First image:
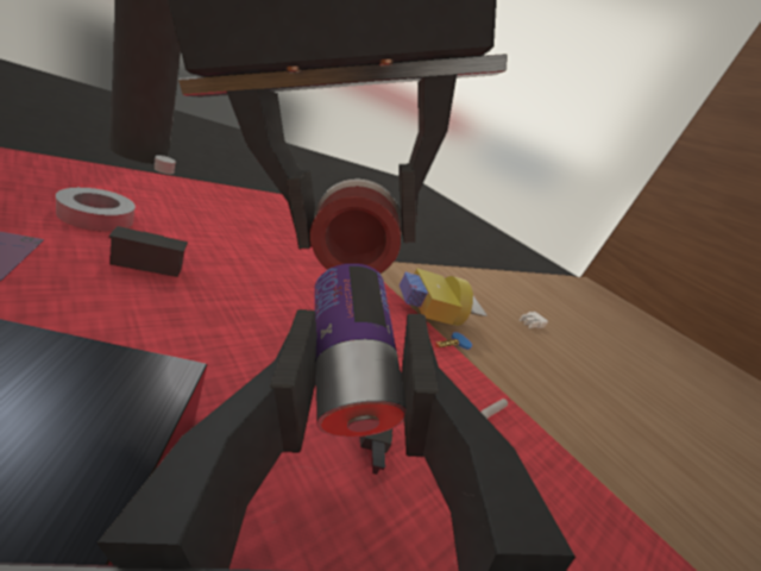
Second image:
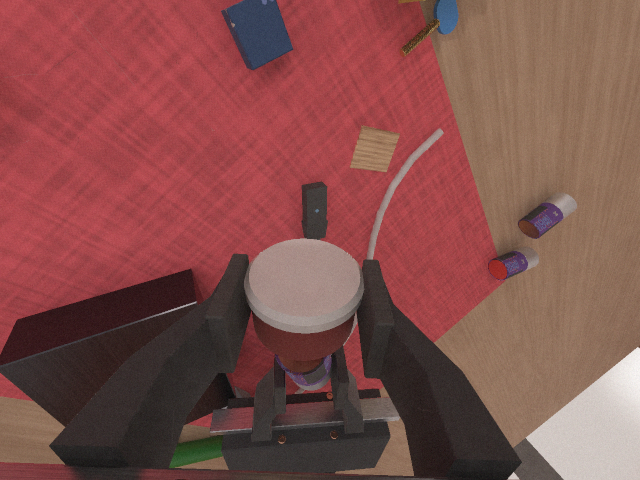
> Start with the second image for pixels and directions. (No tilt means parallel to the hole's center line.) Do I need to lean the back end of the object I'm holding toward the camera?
Yes.
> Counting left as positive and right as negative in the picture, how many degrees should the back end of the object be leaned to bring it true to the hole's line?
7.4°
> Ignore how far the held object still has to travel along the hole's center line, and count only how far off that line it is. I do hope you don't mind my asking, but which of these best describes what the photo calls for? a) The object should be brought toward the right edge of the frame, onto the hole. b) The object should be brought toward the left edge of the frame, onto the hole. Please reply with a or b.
a
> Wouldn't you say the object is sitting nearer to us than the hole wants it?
No
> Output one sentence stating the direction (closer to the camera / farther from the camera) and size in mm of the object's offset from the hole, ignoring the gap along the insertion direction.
The object is 5.6 mm farther from the camera.
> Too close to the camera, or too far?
Too far.
